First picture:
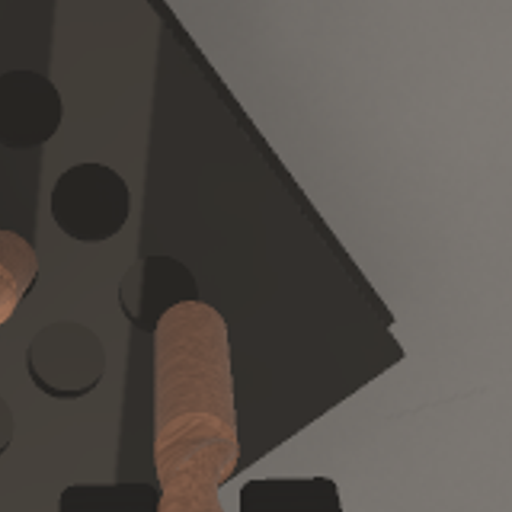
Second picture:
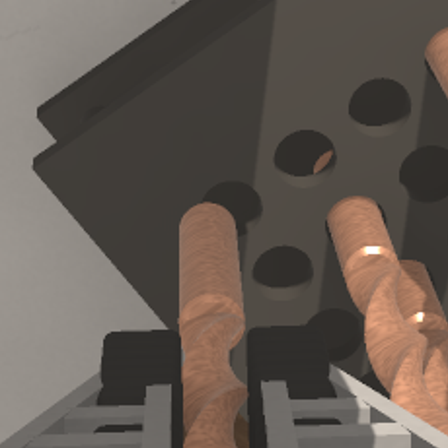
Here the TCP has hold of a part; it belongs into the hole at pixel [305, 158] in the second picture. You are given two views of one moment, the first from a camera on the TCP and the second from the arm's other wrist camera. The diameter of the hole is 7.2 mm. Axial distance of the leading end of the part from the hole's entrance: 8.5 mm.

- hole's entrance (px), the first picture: [66, 360]
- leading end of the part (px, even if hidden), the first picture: [191, 333]
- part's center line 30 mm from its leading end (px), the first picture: [196, 462]
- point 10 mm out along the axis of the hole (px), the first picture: [55, 385]
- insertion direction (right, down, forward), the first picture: [0.01, -0.11, 0.99]
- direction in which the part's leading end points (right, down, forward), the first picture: [-0.04, -0.22, 0.97]
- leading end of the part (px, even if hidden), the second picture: [207, 228]
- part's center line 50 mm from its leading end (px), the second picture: [216, 428]
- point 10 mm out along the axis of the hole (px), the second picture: [316, 195]
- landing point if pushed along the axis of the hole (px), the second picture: [202, 196]
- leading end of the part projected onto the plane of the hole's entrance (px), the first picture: [194, 314]

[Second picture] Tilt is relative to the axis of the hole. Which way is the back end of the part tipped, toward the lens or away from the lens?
Toward the lens

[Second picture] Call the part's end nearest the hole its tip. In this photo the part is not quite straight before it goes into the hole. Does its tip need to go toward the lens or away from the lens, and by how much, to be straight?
Toward the lens, 7.0°

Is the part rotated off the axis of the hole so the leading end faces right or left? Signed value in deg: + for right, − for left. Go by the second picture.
+1.4

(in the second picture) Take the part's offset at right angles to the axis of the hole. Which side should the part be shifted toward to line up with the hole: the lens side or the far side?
the lens side
